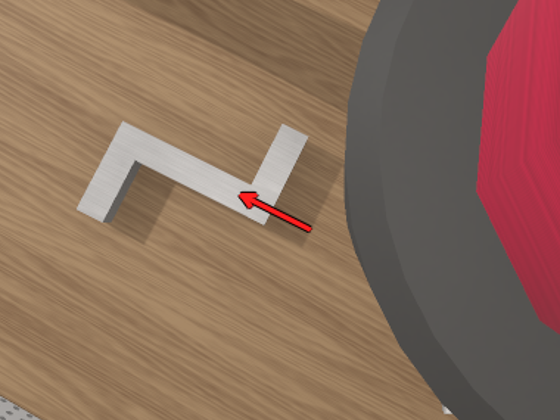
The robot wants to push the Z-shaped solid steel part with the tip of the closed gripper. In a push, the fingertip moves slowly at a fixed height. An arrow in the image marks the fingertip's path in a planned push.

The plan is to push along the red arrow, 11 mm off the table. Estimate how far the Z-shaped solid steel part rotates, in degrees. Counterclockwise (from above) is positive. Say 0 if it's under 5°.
0
